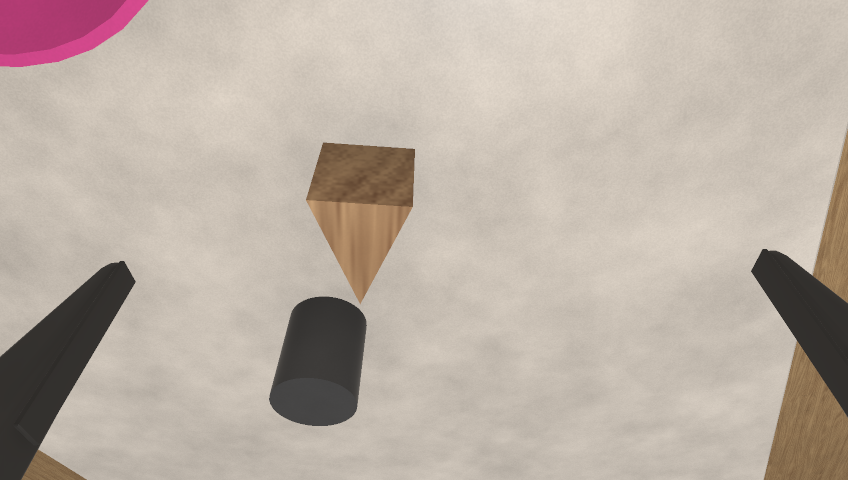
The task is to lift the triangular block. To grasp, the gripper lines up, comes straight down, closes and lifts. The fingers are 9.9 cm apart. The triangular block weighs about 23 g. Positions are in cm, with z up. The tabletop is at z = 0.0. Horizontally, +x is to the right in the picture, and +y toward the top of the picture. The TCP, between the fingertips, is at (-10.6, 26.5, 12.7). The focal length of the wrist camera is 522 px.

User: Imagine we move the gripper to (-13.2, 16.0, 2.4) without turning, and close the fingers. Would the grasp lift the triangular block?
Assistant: Yes.

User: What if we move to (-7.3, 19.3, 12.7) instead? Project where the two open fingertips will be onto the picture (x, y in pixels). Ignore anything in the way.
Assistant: (364, 477) and (766, 474)

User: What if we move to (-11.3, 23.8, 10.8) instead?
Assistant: (177, 299) and (628, 292)

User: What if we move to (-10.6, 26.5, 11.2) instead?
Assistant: (164, 215) and (717, 204)

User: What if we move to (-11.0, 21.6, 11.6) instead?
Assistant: (206, 385) and (627, 380)
